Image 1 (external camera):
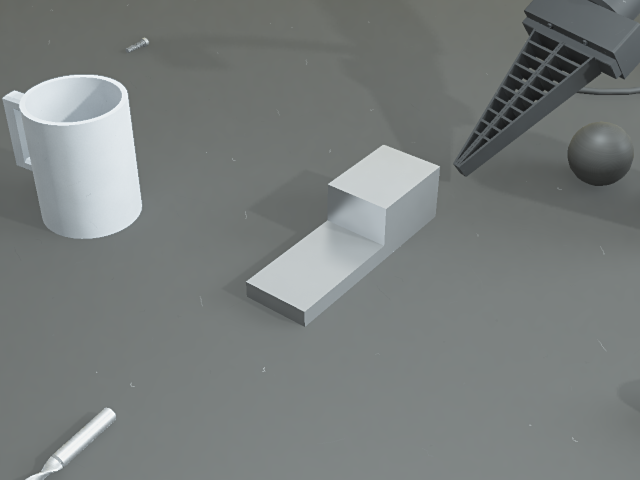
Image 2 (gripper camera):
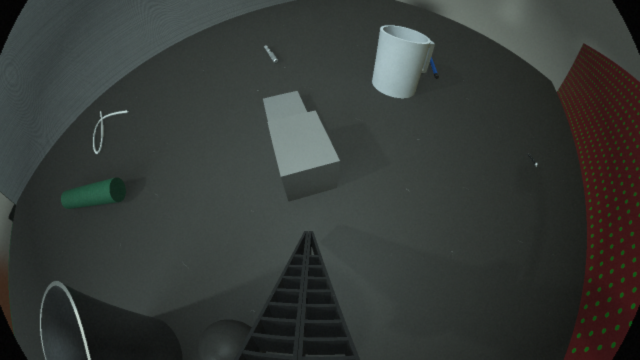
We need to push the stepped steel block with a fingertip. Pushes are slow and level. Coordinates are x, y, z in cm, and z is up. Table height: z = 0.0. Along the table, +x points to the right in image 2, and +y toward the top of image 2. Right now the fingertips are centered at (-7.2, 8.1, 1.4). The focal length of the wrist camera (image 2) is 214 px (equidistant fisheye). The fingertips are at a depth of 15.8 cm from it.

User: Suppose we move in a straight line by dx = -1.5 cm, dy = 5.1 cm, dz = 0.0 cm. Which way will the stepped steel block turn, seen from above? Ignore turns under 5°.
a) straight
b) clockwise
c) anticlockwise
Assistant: a

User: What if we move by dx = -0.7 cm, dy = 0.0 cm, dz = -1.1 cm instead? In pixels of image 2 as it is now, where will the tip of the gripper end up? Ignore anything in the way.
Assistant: (300, 242)

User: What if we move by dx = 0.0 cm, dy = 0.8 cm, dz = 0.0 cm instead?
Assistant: (309, 228)
